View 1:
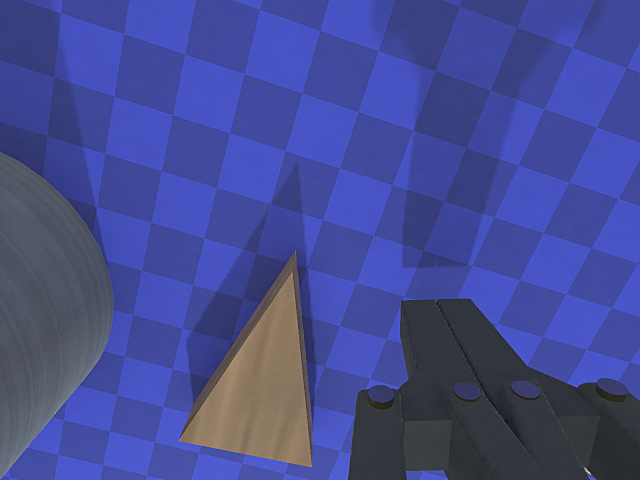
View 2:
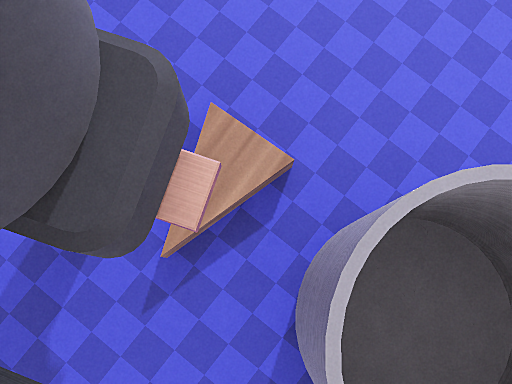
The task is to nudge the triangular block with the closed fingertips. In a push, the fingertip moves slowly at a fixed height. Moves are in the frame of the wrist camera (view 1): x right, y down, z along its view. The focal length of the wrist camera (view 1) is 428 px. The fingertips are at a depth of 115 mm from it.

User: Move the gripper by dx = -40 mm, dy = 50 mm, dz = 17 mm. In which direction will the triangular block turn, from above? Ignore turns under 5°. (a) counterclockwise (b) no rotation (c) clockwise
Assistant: c
